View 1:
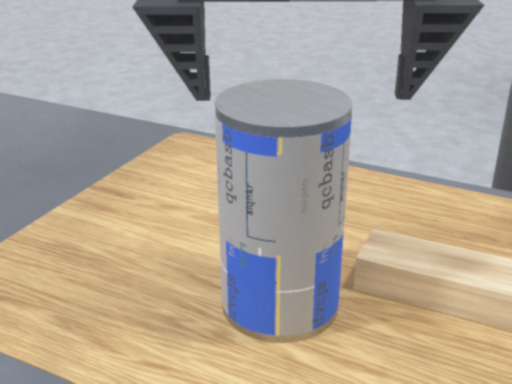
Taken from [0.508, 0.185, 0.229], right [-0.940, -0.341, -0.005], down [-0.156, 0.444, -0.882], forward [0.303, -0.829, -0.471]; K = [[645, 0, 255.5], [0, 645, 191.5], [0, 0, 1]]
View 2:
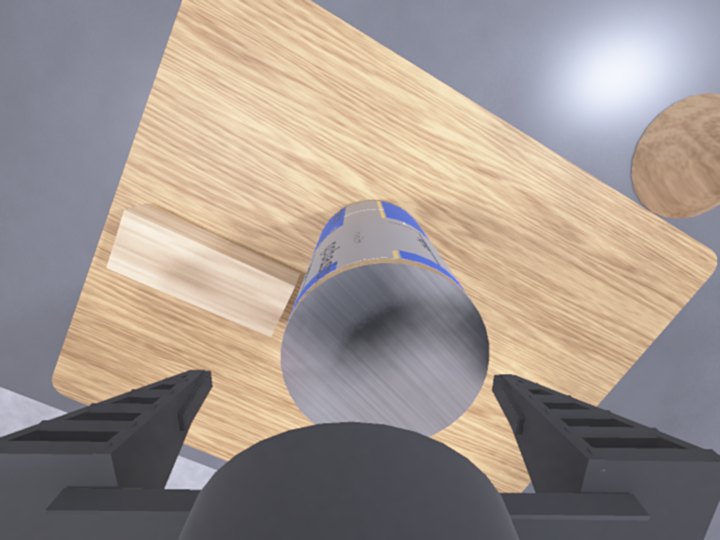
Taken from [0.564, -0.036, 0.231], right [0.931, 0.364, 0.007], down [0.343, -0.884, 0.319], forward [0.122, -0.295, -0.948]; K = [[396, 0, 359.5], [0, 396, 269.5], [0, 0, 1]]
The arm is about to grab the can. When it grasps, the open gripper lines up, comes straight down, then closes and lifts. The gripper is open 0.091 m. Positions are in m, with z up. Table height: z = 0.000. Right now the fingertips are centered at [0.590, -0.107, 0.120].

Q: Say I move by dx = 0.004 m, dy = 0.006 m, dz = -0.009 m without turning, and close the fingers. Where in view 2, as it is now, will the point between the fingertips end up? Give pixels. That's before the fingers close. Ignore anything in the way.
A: [371, 355]

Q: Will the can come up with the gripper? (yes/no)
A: yes

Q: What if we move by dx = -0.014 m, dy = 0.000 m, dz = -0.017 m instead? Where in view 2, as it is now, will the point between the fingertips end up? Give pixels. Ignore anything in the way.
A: [317, 340]

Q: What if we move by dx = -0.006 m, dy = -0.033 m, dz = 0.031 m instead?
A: [289, 538]

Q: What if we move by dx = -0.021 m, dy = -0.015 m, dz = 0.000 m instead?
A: [278, 396]

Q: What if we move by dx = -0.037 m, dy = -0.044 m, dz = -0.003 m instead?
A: [211, 444]

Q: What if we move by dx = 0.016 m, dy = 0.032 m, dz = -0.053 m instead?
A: [415, 260]

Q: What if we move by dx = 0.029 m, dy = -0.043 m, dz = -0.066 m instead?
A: [377, 390]

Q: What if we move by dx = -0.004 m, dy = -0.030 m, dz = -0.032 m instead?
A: [318, 391]
